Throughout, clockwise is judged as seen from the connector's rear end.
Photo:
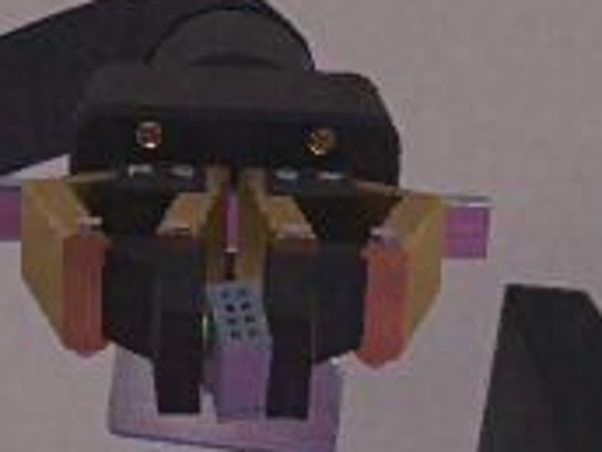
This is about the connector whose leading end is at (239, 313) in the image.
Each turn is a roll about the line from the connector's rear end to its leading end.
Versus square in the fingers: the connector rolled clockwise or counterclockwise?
Clockwise
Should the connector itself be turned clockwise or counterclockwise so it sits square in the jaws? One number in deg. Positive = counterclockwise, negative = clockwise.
12
